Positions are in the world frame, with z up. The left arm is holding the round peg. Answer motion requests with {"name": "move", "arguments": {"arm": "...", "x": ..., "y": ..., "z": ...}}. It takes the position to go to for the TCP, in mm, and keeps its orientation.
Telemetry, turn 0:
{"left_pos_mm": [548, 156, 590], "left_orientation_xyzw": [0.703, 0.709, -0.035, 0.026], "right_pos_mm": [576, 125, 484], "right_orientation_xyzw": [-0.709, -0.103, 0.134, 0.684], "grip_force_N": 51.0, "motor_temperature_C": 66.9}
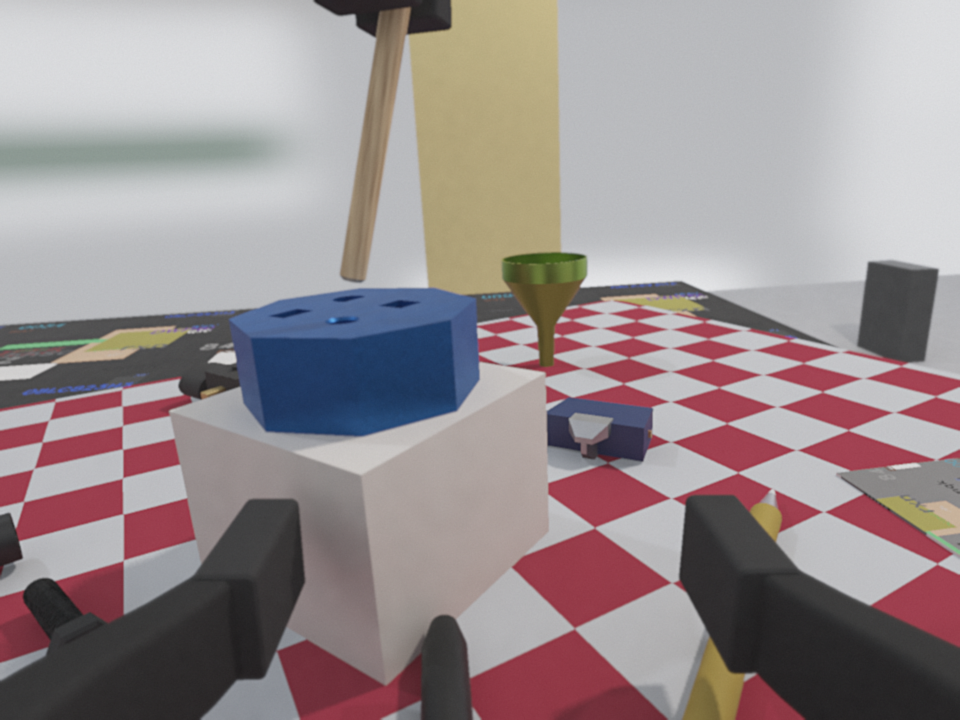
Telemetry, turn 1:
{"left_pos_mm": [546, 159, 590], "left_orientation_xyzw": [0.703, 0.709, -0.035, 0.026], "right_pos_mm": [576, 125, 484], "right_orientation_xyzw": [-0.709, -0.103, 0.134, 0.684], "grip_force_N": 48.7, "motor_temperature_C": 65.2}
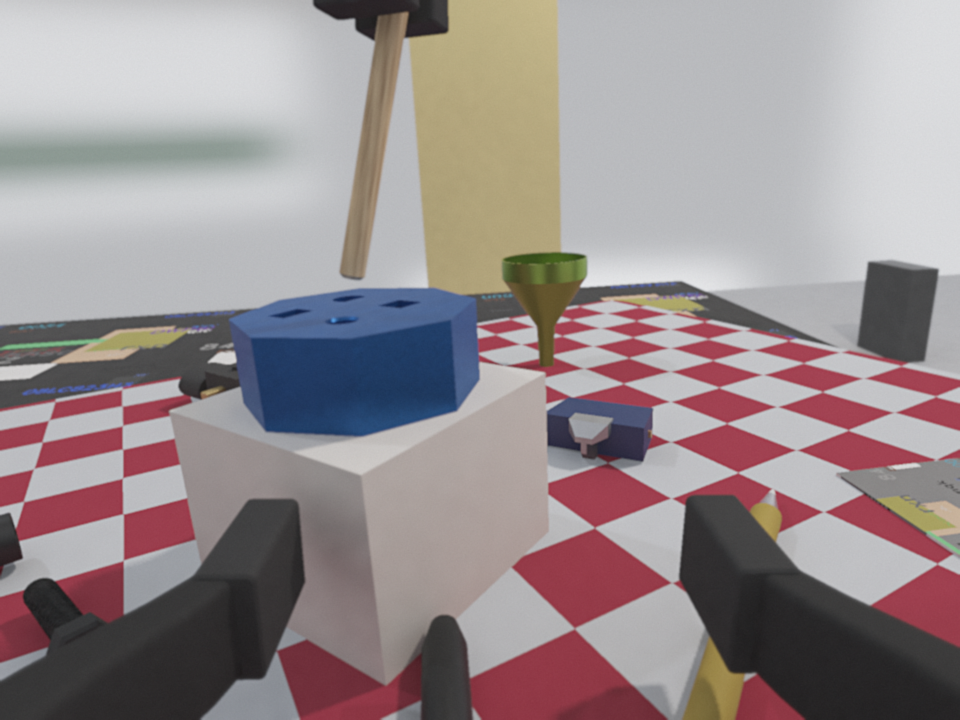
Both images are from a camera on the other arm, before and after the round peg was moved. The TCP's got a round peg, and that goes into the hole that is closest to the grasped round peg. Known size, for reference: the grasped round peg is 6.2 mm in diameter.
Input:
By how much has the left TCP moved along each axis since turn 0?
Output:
[-2, 3, 0]
